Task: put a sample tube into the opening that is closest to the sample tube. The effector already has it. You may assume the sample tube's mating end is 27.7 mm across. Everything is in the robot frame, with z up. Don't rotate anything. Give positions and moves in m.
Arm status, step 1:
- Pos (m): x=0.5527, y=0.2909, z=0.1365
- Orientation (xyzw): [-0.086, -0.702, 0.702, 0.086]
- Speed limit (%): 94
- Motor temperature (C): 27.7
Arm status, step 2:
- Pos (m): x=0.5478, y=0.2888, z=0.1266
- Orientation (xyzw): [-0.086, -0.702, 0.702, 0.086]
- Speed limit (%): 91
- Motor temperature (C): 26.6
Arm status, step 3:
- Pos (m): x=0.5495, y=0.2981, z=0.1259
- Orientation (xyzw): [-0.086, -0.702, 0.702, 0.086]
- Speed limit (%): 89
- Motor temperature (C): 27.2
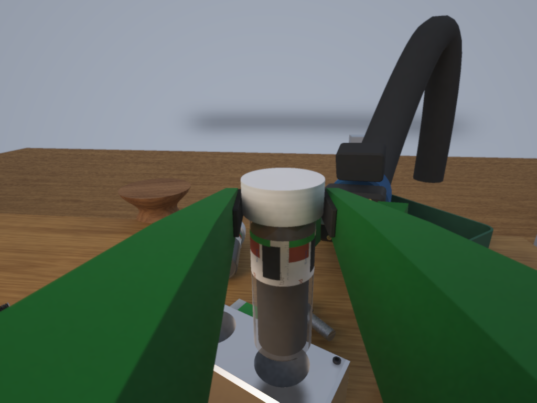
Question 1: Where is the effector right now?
x=0.5495, y=0.2981, z=0.1259
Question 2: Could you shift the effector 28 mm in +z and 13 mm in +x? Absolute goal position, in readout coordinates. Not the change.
x=0.5625, y=0.2981, z=0.1539
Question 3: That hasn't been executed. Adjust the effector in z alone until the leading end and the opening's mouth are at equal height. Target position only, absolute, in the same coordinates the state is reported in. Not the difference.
x=0.5495, y=0.2981, z=0.1075
